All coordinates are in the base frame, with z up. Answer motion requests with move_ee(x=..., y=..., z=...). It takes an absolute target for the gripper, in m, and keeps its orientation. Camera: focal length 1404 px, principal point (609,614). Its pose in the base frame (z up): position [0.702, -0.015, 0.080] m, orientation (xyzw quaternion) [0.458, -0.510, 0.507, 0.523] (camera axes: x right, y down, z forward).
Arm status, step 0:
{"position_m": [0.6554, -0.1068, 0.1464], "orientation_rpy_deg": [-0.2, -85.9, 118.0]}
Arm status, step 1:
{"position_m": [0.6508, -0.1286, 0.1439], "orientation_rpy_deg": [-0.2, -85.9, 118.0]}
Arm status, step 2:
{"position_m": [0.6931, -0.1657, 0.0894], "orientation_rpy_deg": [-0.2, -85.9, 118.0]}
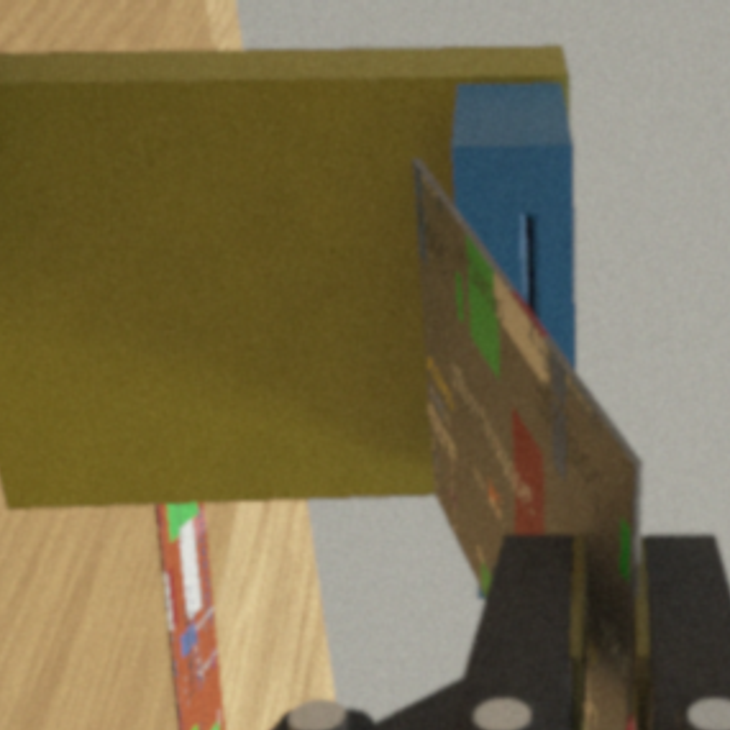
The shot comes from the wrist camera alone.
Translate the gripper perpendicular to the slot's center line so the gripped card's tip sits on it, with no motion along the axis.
move_ee(x=0.6834, y=-0.1709, z=0.1051)
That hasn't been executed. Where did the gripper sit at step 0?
[0.6554, -0.1068, 0.1464]
